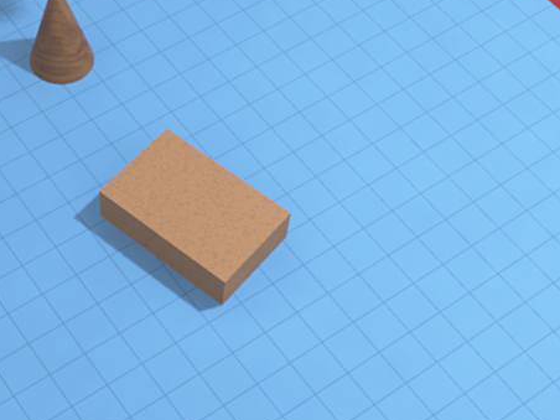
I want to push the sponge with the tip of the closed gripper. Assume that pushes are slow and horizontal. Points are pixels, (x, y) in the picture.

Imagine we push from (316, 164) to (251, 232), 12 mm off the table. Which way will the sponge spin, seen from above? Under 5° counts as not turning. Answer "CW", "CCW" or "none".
CW
